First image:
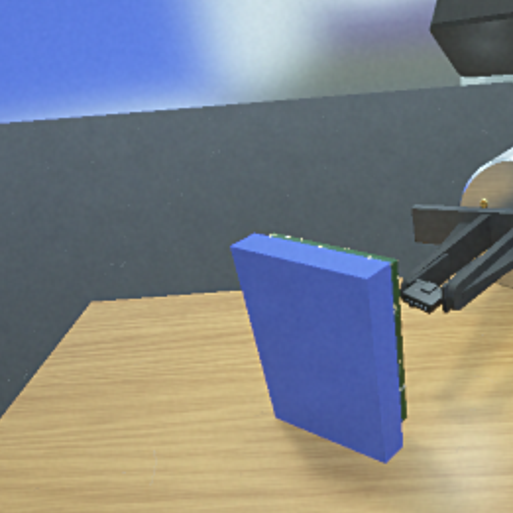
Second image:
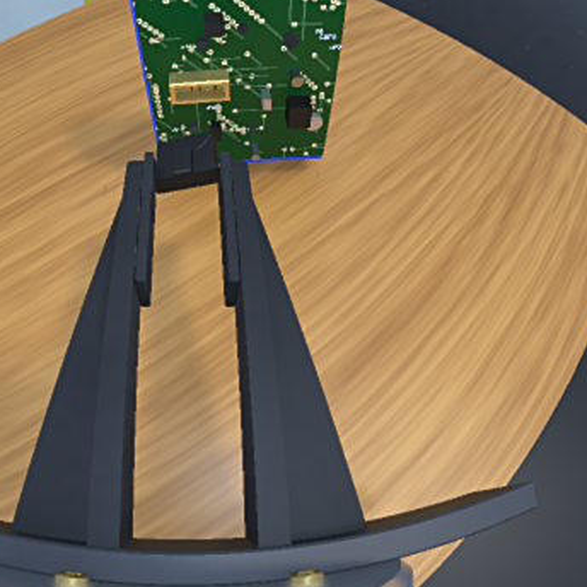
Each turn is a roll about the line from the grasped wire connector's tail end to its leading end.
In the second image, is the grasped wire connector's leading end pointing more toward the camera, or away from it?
Away

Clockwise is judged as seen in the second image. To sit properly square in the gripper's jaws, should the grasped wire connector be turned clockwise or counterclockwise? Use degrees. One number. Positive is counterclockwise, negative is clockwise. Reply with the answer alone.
-16

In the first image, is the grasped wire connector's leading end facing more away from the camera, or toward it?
Toward

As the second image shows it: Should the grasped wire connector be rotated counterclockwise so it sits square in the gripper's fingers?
No

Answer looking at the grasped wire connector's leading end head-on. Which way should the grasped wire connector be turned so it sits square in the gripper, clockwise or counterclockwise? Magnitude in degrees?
Counterclockwise, 16°

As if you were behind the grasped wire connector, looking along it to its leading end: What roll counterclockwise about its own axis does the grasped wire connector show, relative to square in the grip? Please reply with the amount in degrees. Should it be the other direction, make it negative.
16
